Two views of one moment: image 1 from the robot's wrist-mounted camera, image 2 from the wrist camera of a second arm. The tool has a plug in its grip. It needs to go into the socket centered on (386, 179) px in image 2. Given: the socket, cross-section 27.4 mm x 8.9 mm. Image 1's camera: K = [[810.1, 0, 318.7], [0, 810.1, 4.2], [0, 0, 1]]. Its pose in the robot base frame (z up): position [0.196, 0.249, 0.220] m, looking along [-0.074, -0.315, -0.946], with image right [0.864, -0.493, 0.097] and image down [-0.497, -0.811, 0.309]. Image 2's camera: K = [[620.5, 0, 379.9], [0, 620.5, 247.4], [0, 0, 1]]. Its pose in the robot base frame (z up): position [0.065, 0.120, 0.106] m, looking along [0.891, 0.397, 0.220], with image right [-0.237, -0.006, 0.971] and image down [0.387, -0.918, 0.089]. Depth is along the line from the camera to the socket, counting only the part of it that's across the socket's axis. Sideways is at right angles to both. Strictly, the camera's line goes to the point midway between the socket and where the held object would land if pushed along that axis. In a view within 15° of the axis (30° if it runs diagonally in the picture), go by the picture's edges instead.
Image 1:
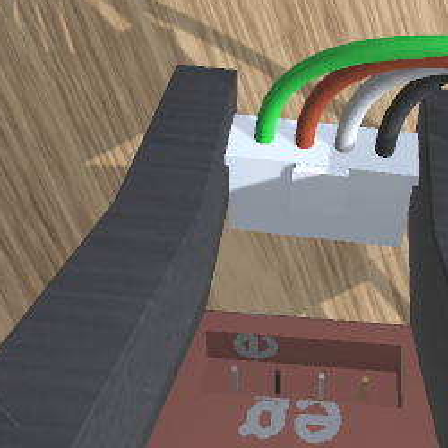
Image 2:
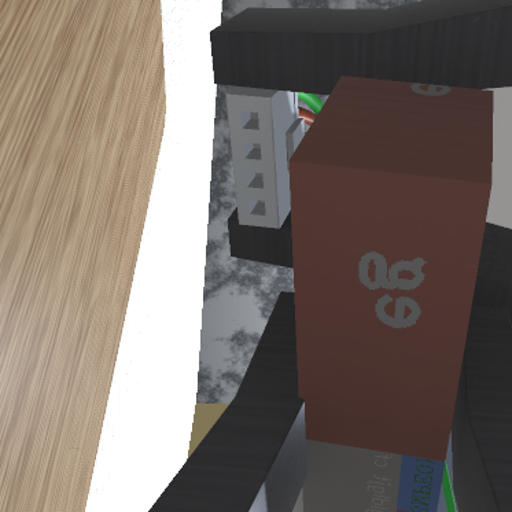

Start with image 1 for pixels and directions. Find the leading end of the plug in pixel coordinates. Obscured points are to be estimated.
(317, 218)
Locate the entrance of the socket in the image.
(299, 367)
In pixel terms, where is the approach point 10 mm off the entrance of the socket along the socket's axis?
(300, 322)
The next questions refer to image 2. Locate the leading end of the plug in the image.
(253, 165)
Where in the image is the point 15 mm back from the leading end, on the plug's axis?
(276, 136)
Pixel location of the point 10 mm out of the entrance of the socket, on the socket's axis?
(393, 156)
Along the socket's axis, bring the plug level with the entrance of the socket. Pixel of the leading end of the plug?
(252, 167)
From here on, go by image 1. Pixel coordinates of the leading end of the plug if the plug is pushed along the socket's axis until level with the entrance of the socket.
(317, 220)
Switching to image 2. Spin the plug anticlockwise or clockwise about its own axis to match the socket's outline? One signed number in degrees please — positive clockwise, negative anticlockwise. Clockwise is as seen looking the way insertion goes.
-1
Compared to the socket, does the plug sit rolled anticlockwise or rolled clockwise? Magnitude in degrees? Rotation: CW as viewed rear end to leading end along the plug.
clockwise, 1 deg
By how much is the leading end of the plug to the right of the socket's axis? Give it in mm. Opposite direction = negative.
-23
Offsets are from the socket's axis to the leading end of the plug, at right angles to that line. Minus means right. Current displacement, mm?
23 mm
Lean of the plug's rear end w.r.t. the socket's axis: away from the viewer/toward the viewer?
away
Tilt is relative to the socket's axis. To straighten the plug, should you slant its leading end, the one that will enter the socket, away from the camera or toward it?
away
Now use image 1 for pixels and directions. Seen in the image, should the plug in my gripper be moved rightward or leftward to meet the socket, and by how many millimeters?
Leftward, 2 mm
